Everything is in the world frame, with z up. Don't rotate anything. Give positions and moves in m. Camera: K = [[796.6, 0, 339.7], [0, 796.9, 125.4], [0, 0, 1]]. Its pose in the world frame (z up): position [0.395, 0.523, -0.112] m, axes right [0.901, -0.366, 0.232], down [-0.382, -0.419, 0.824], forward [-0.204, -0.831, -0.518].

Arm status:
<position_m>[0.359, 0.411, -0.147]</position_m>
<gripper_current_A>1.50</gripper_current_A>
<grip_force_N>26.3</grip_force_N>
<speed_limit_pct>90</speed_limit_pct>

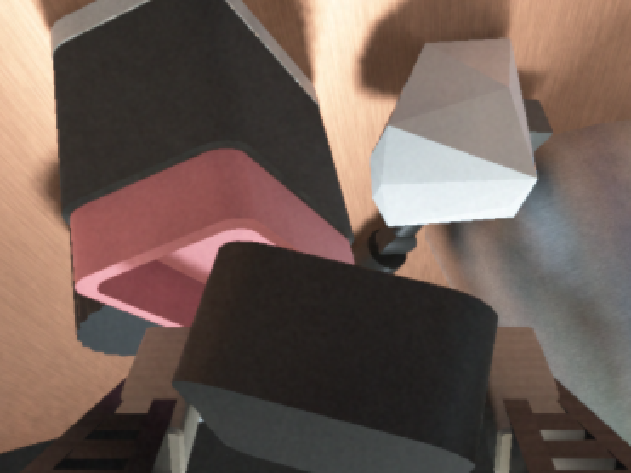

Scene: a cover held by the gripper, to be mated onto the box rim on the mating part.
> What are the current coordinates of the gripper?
[0.359, 0.411, -0.147]
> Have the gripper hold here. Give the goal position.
[0.359, 0.411, -0.147]
